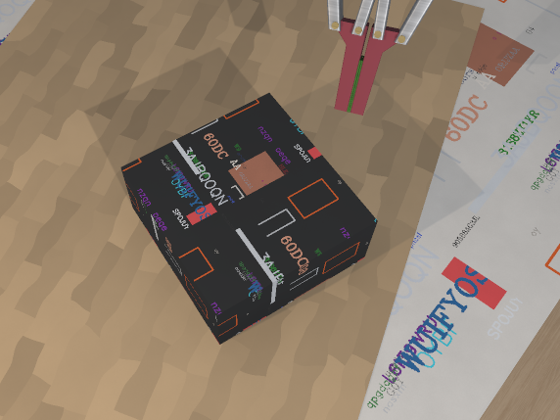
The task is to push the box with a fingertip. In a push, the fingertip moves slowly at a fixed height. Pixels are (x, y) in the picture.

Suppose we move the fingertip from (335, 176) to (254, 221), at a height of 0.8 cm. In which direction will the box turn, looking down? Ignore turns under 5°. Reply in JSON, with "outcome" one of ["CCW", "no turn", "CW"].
{"outcome": "no turn"}
